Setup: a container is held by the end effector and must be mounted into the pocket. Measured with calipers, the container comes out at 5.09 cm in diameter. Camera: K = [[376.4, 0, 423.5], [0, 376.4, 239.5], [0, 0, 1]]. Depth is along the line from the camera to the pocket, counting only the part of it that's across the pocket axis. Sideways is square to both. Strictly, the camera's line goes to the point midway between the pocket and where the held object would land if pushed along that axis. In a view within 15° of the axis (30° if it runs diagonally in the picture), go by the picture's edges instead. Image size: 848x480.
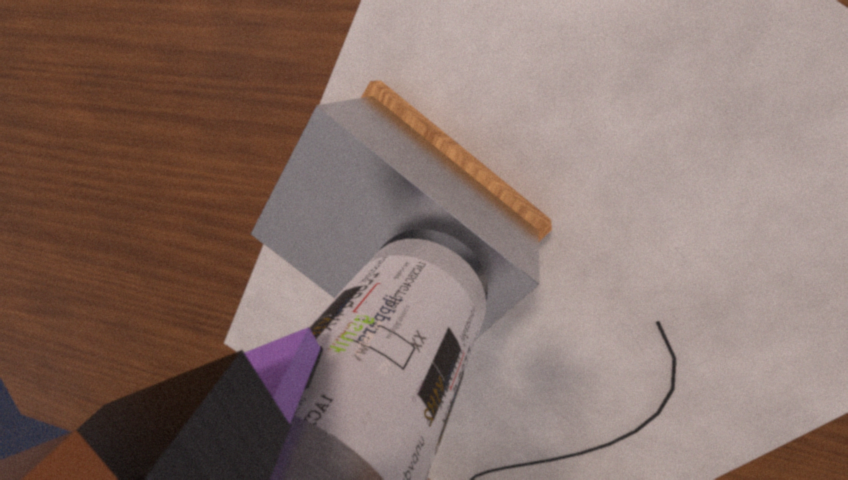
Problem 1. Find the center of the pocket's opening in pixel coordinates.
[428, 284]
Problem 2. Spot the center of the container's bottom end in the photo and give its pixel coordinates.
[425, 292]
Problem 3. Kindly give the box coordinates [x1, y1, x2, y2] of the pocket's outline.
[372, 229, 488, 333]
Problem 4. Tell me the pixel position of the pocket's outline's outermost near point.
[451, 236]
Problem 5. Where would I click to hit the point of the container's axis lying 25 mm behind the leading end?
[401, 331]
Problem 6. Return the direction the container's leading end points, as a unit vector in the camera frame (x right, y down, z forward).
[0.35, -0.45, 0.82]
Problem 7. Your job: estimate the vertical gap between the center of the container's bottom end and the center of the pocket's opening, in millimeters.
10.4
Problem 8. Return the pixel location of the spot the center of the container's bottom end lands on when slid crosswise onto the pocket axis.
[421, 297]
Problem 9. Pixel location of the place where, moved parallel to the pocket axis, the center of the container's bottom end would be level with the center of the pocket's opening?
[431, 279]
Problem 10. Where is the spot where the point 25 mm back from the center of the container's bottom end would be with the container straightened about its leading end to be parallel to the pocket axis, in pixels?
[407, 329]
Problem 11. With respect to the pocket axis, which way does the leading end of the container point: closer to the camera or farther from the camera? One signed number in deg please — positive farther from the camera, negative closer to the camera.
-6
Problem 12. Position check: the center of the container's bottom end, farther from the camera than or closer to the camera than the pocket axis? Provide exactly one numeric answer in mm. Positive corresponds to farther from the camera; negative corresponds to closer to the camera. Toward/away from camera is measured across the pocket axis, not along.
-3.2
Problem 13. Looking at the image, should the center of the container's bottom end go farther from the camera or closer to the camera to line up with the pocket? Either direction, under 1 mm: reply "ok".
Farther
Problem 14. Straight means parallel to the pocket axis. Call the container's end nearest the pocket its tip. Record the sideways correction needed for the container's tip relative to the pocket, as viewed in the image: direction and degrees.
Left, 4°
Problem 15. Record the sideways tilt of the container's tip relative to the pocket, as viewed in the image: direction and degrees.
Right, 4°
